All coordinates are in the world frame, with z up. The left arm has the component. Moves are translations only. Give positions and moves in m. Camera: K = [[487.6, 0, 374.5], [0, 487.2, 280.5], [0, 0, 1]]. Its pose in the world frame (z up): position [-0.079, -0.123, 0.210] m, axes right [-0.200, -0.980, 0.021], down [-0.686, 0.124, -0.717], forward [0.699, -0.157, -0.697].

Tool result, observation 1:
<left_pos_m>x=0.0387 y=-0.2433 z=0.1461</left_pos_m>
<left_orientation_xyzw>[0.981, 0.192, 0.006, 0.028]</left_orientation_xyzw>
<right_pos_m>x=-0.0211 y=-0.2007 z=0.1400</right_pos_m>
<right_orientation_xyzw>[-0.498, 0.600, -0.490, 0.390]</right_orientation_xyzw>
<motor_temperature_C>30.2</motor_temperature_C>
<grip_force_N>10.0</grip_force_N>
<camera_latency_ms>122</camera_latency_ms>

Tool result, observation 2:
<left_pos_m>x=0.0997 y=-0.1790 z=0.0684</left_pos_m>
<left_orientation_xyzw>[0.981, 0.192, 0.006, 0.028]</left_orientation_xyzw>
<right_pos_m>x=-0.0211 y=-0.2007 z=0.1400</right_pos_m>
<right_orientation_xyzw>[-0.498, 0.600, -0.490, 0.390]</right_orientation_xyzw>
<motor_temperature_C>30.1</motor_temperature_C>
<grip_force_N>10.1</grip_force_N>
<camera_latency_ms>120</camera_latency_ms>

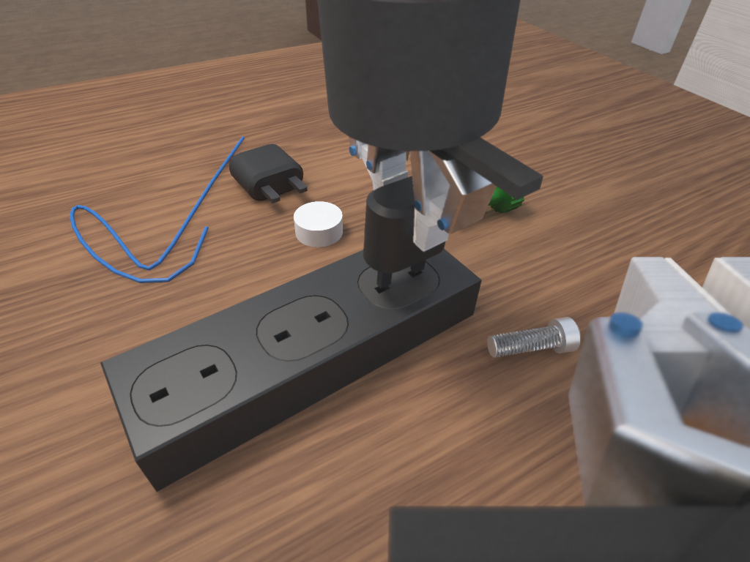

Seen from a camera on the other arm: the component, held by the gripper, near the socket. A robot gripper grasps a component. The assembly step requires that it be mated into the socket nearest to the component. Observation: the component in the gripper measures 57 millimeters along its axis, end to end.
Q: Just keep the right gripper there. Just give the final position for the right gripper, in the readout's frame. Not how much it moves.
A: x=-0.0211 y=-0.2007 z=0.1400
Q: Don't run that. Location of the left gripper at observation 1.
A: x=0.0387 y=-0.2433 z=0.1461
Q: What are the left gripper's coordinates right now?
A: x=0.0997 y=-0.1790 z=0.0684
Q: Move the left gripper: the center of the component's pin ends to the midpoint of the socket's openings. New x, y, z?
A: x=0.0994 y=-0.1781 z=0.0665
